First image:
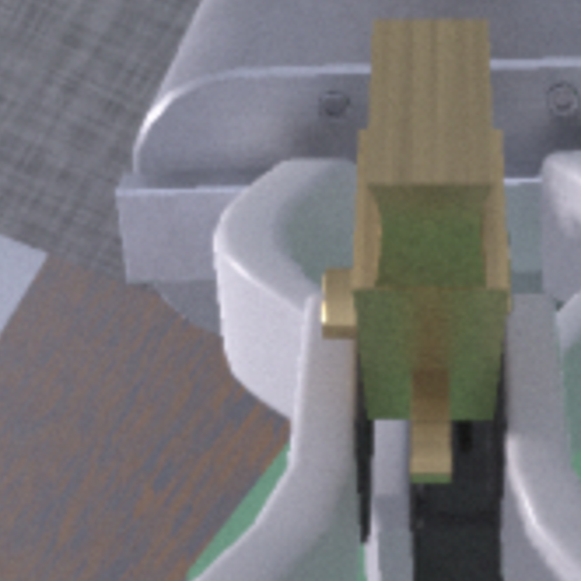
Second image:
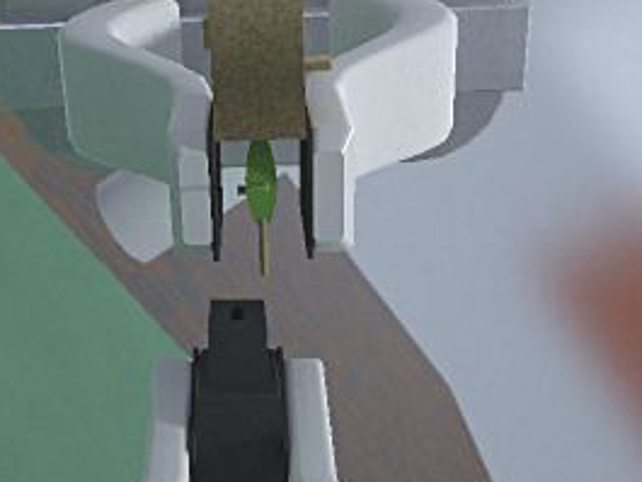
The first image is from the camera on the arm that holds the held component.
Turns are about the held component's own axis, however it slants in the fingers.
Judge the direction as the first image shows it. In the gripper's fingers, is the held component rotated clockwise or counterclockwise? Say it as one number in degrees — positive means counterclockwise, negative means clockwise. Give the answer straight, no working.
0

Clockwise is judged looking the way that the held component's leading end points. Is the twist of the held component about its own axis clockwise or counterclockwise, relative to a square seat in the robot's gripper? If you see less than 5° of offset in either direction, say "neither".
neither

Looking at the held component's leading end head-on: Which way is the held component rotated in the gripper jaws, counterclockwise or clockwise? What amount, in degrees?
0°
